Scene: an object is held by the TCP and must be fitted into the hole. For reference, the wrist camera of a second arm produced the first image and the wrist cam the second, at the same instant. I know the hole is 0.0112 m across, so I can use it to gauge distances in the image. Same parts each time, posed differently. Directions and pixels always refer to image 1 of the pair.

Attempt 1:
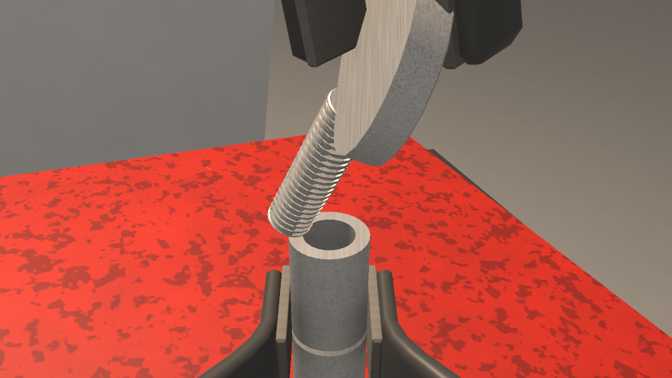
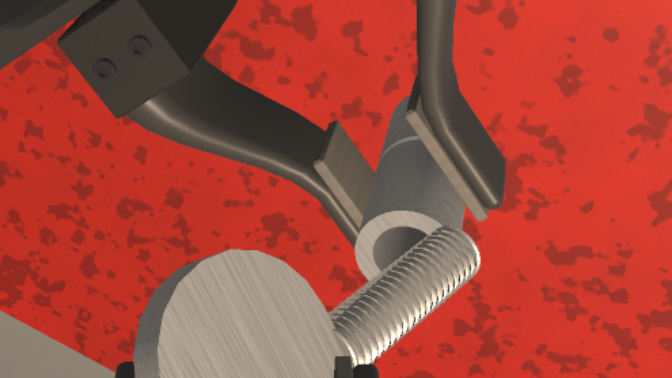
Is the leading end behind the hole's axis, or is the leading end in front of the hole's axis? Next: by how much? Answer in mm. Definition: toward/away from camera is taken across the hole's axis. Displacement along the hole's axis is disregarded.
3 mm behind
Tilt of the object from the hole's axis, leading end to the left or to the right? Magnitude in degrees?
21 deg left
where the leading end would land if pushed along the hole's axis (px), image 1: (289, 228)
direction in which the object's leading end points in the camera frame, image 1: [-0.37, 0.63, 0.68]

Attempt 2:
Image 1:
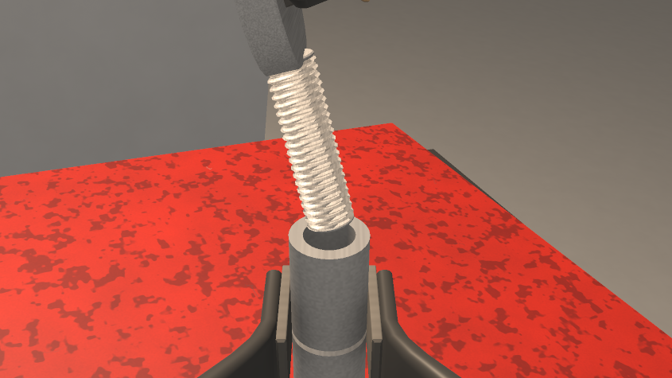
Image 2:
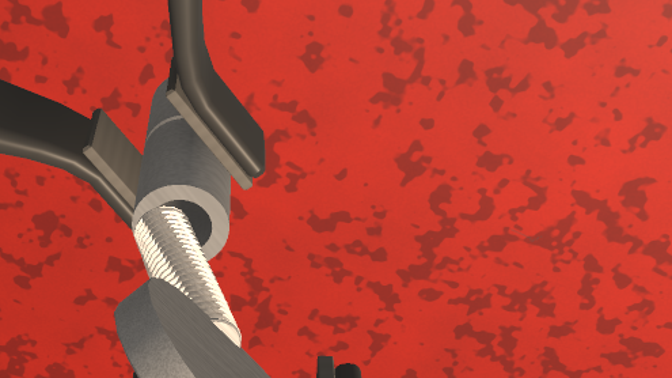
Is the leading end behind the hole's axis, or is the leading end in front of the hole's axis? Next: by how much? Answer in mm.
4 mm in front
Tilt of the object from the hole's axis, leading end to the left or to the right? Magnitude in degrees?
13 deg right
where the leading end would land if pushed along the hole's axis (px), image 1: (331, 246)
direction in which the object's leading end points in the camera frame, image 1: [0.23, 0.90, 0.37]
